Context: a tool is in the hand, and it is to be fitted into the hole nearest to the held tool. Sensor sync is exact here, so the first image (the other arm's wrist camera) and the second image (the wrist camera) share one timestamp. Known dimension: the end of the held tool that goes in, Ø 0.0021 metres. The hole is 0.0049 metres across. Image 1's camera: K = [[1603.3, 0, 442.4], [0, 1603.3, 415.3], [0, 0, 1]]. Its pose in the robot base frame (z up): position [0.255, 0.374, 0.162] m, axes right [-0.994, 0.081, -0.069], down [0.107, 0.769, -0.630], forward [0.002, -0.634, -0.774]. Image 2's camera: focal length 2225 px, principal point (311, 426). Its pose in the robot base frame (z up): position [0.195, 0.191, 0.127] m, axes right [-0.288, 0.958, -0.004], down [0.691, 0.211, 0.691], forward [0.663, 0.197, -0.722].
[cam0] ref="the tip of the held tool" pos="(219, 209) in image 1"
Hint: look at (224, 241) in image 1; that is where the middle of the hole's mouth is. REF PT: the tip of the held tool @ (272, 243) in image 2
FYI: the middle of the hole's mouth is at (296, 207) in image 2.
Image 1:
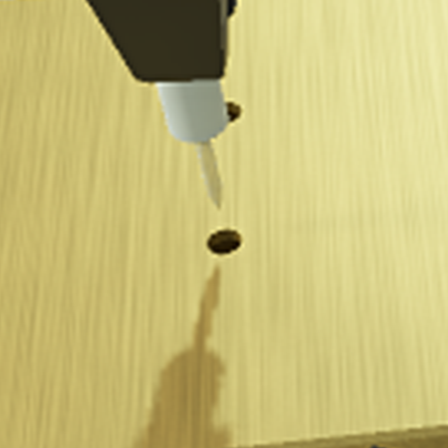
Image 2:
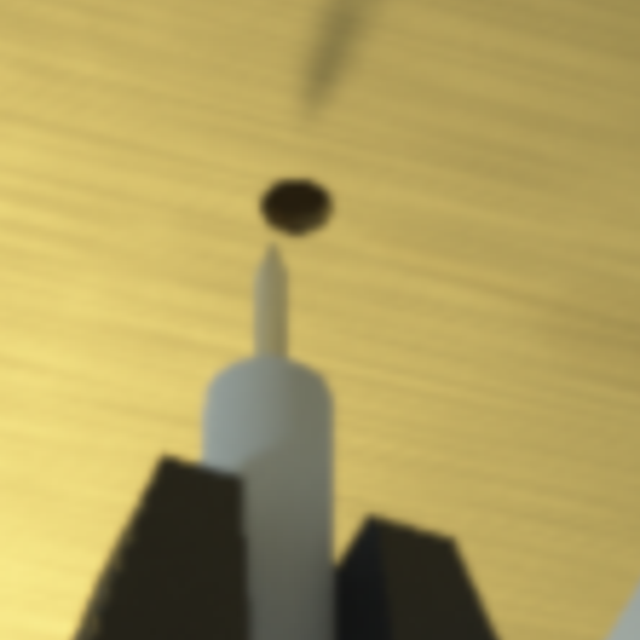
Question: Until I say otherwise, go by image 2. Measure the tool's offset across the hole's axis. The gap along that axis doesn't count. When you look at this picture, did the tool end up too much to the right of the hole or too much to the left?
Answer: left
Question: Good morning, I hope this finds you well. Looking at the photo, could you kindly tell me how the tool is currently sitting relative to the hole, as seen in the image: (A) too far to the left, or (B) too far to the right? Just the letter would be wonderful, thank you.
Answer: A
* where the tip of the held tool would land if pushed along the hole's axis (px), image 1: (225, 233)
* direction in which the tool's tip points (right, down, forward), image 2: [0.00, -0.69, 0.72]
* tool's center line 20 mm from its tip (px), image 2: (267, 463)
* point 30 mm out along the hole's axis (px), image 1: (181, 64)
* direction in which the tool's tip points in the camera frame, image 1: [0.07, 0.63, 0.77]
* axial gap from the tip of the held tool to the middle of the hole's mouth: 4.5 mm
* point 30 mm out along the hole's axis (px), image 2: (292, 538)
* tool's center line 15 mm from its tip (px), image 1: (198, 122)
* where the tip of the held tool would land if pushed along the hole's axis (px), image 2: (274, 200)
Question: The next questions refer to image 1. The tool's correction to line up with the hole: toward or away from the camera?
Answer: Toward
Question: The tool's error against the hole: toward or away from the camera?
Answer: Away
